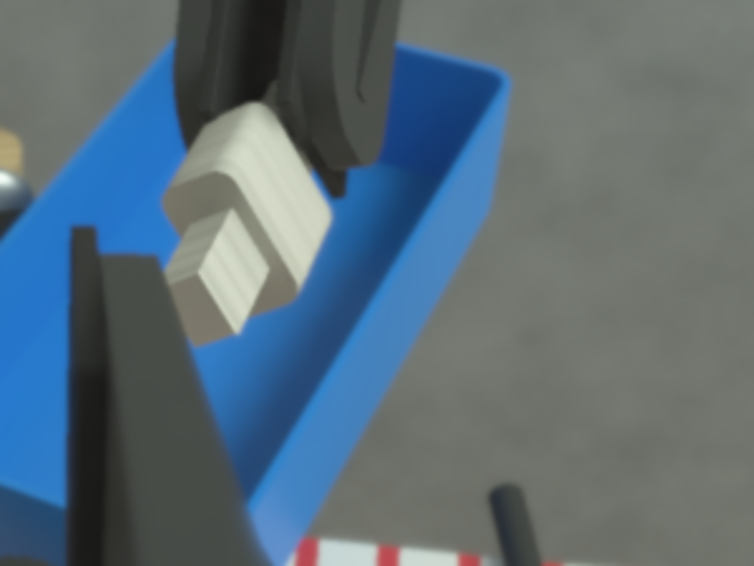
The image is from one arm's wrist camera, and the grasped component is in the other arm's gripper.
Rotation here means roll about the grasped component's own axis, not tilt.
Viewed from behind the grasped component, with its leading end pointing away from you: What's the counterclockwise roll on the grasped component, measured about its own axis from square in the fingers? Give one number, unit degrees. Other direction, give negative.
-16
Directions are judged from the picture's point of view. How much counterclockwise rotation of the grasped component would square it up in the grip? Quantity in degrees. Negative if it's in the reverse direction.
-16
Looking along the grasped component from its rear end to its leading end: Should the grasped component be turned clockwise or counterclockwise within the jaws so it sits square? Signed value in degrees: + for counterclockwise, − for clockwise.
+16
